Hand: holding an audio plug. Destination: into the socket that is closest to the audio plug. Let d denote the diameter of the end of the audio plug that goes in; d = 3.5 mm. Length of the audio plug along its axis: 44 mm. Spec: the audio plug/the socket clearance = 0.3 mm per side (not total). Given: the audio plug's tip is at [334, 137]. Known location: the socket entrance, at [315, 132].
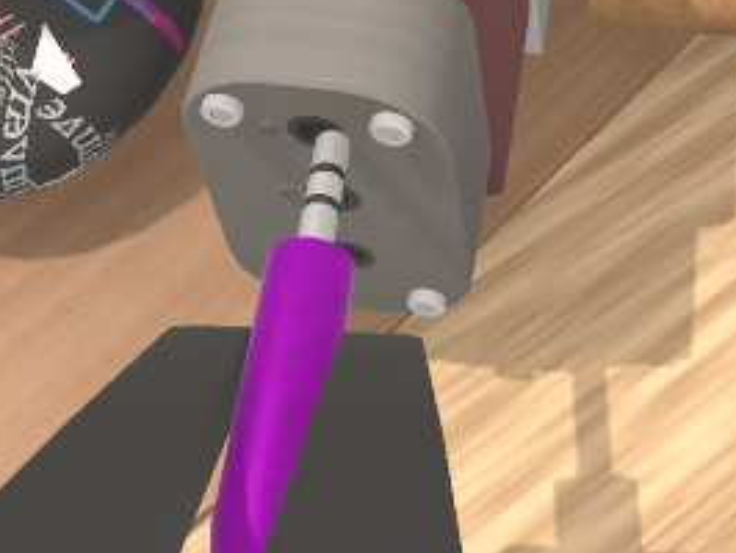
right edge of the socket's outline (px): [335, 136]
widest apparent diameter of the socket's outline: 40 px
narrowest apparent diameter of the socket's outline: 20 px
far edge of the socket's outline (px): [313, 141]
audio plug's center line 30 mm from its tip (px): [279, 438]
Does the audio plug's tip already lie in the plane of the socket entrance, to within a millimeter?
yes
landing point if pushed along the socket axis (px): [335, 134]
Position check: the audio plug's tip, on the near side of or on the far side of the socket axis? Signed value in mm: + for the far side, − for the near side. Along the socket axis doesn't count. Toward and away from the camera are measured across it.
0
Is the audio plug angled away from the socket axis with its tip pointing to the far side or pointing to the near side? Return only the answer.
far side
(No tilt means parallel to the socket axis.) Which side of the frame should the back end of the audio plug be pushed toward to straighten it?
Left
